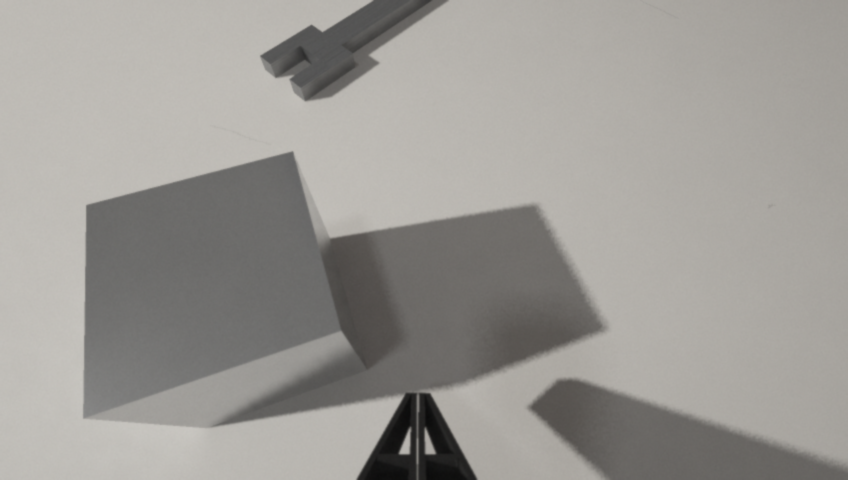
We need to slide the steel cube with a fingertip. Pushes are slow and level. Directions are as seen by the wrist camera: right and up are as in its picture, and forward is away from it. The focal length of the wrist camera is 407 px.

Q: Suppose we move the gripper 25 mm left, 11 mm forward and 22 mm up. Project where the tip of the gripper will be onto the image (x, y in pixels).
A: [335, 321]

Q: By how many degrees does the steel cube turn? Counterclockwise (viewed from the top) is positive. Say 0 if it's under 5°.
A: 7
